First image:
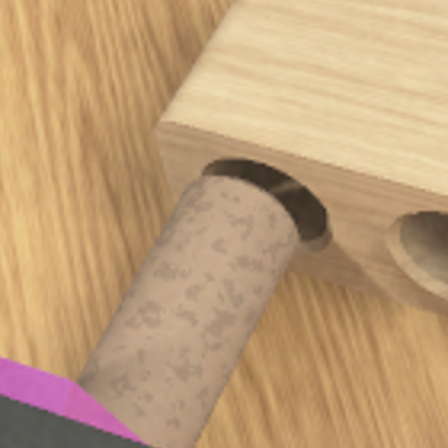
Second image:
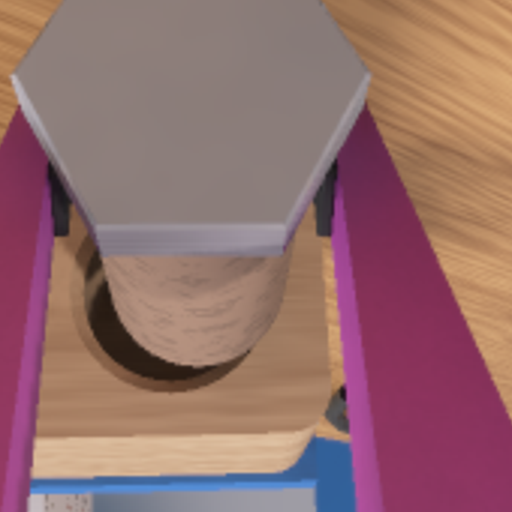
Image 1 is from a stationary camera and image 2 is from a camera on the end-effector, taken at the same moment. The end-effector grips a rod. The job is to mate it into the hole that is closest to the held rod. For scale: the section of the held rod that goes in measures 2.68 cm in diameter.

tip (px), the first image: x=245, y=211
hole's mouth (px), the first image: x=266, y=207
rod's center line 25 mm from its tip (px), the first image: x=195, y=303
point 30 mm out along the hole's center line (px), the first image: x=204, y=317
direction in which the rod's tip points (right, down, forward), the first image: [0.38, -0.73, 0.56]
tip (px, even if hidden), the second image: x=197, y=278
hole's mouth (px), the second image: x=170, y=287
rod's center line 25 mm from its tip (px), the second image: x=196, y=234
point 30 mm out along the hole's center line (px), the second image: x=167, y=236
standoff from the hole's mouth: 0.0018 m
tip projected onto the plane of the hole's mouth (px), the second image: x=197, y=280
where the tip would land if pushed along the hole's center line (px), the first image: x=248, y=204
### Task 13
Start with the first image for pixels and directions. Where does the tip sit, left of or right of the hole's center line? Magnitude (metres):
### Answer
0.0035 m left
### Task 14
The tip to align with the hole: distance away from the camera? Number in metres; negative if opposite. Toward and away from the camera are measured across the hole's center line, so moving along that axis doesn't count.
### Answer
-0.0026
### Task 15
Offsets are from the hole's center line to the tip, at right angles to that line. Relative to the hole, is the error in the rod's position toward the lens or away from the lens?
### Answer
Away from the lens
